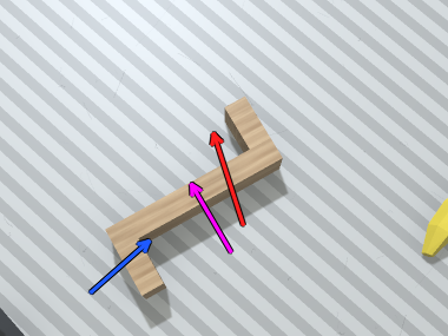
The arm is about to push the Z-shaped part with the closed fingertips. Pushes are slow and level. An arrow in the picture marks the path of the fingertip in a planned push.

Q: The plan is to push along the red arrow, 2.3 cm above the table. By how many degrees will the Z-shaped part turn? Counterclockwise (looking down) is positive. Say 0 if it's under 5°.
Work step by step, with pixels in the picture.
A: The push goes from (243, 224) to (213, 134).
In the picture, it goes mostly up.
The center of mass is at (195, 198).
The push's line passes right of the center of mass.
Pushing up, right of the center of mass, turns it counterclockwise.
Answer: 29
